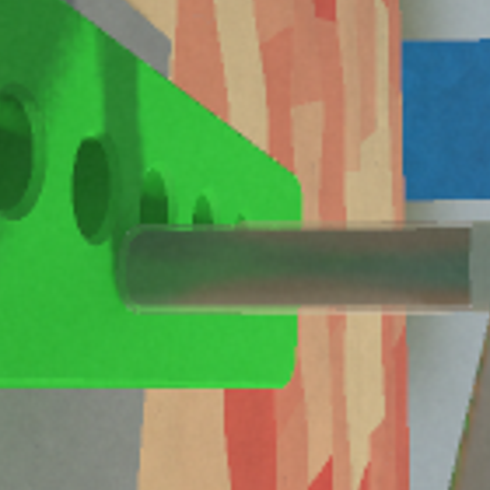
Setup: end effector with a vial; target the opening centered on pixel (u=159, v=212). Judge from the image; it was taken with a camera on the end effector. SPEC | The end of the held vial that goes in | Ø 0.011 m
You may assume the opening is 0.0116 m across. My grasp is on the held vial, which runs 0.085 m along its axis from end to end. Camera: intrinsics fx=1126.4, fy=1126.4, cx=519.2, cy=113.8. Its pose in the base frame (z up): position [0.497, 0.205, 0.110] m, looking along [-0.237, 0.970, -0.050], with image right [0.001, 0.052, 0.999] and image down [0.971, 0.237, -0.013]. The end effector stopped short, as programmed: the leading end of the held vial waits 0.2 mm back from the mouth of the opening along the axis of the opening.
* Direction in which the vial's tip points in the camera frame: [-1.00, 0.01, 0.05]
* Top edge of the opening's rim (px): (160, 168)
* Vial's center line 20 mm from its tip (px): (293, 267)

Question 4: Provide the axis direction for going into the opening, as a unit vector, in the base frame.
[0.00, 0.00, -1.00]
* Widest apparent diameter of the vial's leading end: 80 px
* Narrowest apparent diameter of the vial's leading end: 31 px
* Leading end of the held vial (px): (132, 268)
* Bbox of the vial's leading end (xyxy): [116, 228, 147, 308]

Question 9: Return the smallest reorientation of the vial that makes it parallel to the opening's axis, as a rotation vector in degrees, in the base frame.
[0, 0, 0]
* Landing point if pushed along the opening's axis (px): (131, 268)

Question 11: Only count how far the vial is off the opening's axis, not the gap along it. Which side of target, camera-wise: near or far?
Near.

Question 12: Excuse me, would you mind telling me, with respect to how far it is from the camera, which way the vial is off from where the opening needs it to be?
Too near the camera

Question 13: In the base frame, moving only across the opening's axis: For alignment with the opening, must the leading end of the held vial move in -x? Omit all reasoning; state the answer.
Yes
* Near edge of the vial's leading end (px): (116, 269)

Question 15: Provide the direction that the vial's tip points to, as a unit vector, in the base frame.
[0.00, 0.00, -1.00]
